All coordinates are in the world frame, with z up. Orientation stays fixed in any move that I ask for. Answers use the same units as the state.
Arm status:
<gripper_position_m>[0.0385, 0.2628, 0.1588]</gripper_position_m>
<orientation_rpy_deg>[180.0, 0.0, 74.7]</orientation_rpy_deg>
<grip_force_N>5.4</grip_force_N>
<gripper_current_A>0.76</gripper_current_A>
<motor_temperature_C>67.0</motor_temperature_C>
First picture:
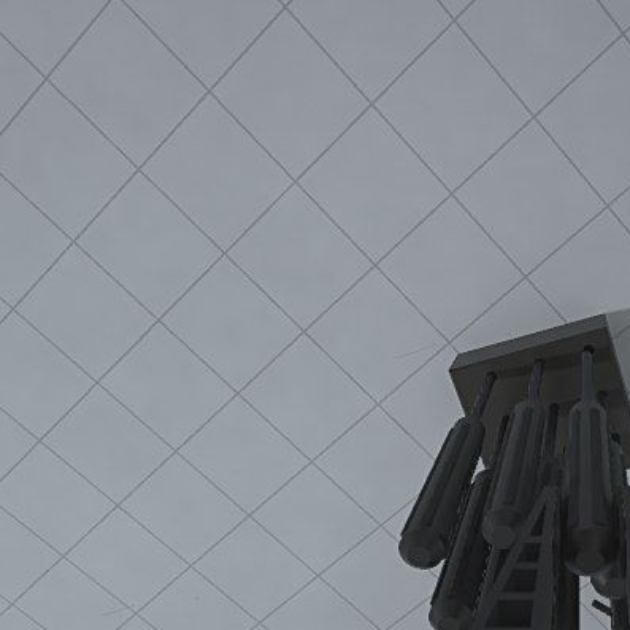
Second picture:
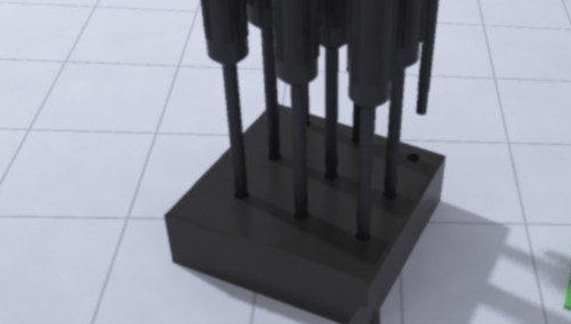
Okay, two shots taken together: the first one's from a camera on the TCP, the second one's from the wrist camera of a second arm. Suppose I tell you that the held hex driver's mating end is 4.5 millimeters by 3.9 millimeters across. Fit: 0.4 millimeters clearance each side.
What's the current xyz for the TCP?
[0.0385, 0.2628, 0.1588]
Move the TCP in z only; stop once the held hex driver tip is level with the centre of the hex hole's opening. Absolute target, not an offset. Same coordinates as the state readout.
[0.0385, 0.2628, 0.1400]
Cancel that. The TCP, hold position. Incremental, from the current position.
[0.0000, 0.0000, 0.0000]
